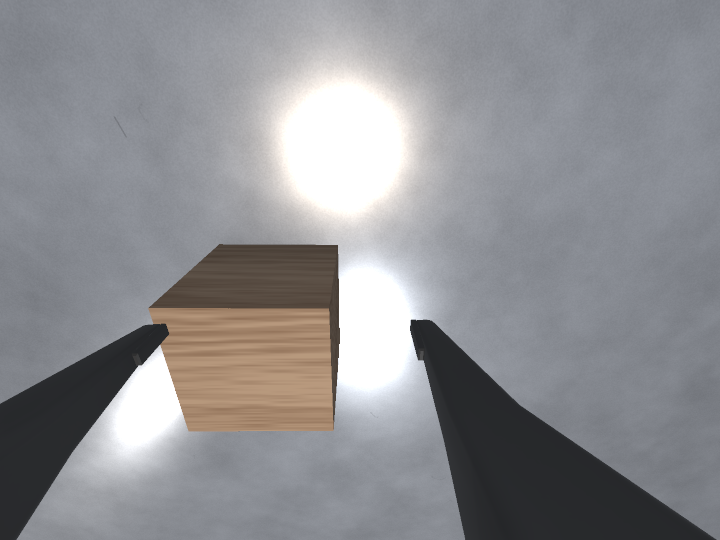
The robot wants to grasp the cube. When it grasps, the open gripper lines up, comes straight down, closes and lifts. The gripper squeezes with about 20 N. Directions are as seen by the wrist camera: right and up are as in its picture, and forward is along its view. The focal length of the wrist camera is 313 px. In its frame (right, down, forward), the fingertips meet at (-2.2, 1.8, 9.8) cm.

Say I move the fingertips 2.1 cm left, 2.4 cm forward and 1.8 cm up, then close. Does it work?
No

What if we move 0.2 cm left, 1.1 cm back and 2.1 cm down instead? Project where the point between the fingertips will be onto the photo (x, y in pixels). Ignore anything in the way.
(272, 410)

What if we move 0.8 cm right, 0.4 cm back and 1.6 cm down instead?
(312, 380)
